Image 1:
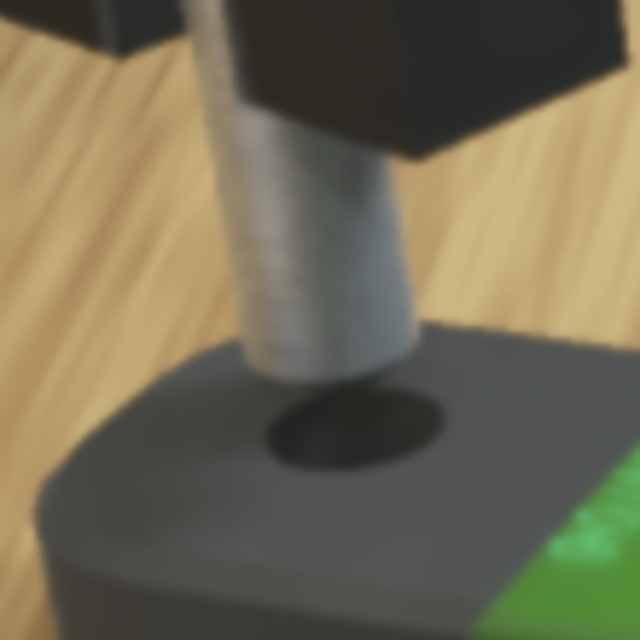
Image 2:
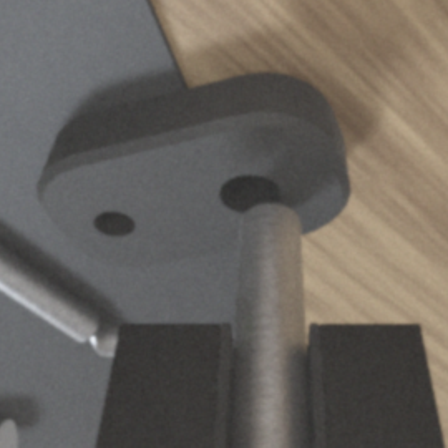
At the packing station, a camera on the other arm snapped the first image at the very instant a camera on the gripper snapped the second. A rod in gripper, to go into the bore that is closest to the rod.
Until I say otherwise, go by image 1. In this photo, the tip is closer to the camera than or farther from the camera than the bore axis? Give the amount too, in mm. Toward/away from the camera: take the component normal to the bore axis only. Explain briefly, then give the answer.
Image 1: tip at (336, 368), bore at (355, 428)
Image 2: tip at (270, 213), bore at (250, 194)
Let g be the gap along the axis, d the offset away from image 1's camera, and s the offset to the right in image 1
s ≈ -0.5 mm
In image 1 it looks 3.7 mm out along the axis: 0.89 g + 0.45 d = 3.7
In image 2 it looks 3.4 mm across the axis (right is positive): 0.83 d - 0.56 s = 3.4
Solving: g = 2.3 mm, d = 3.8 mm
Final answer: farther, 3.8 mm
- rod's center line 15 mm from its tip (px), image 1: (299, 137)
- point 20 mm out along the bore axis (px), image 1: (304, 117)
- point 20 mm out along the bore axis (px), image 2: (246, 318)
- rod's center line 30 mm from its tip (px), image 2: (270, 429)
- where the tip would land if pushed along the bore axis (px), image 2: (270, 201)
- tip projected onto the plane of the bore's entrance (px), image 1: (342, 401)
